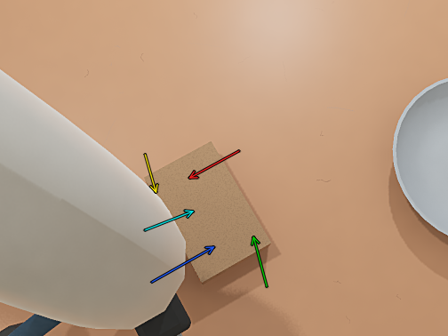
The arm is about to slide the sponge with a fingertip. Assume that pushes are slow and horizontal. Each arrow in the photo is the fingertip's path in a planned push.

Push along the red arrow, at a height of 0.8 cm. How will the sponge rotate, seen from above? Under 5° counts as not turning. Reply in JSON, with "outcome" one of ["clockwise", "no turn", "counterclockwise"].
{"outcome": "counterclockwise"}
